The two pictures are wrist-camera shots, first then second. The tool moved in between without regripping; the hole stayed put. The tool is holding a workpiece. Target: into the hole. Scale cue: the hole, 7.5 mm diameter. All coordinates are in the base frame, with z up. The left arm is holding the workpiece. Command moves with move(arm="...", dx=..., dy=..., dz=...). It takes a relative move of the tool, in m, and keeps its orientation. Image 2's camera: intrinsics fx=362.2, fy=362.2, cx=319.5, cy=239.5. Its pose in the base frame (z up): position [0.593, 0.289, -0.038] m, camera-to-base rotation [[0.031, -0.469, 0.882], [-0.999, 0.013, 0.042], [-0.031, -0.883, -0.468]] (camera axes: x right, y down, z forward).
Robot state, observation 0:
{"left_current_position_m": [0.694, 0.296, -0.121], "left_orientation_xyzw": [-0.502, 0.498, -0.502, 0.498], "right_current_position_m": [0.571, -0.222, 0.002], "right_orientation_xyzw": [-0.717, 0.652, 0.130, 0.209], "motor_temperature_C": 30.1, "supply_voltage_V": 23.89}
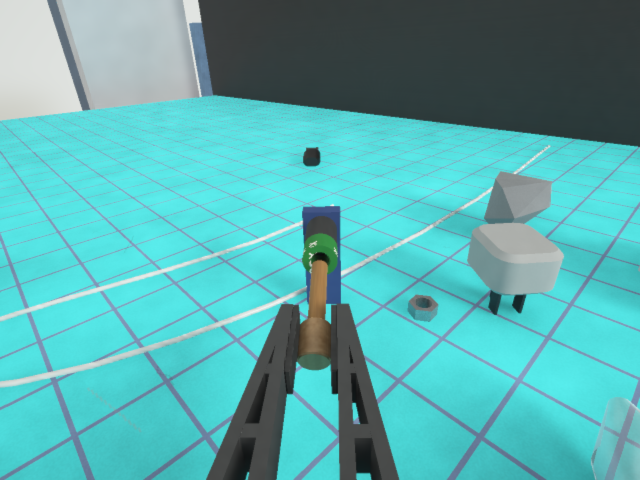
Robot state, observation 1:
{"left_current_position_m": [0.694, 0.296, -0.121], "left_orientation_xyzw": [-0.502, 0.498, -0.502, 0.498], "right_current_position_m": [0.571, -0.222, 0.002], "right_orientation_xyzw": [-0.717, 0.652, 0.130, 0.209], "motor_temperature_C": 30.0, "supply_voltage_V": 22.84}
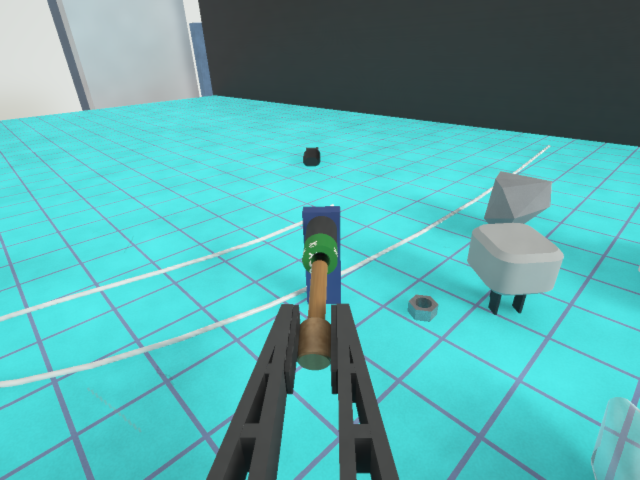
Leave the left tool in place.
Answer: move(arm="left", dx=0.000, dy=0.000, dz=0.000)

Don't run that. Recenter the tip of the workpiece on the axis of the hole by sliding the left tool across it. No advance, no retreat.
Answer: move(arm="left", dx=0.000, dy=0.000, dz=0.001)
